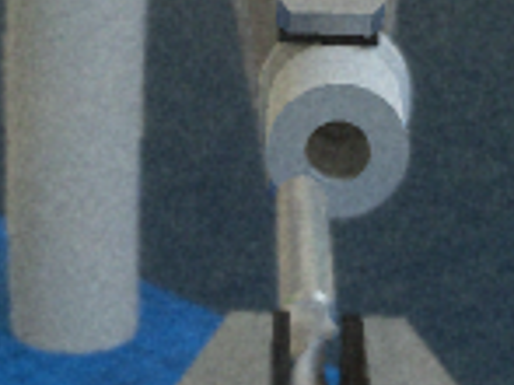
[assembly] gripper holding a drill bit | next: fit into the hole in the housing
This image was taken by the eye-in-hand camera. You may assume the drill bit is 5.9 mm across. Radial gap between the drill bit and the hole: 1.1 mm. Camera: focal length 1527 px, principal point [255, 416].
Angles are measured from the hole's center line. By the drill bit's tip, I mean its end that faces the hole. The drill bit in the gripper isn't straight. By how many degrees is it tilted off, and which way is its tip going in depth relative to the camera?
4°, tip toward the camera

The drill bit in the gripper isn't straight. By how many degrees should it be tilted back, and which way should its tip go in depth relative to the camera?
4°, tip away from the camera

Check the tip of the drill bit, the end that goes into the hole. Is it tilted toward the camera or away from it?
Toward the camera

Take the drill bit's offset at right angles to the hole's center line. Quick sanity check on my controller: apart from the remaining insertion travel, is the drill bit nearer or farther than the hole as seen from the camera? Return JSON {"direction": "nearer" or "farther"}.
{"direction": "farther"}

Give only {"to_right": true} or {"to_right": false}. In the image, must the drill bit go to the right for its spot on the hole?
{"to_right": true}

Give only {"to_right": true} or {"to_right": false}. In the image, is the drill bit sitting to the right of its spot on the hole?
{"to_right": false}

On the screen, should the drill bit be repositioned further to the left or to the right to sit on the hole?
It should be repositioned further to the right.
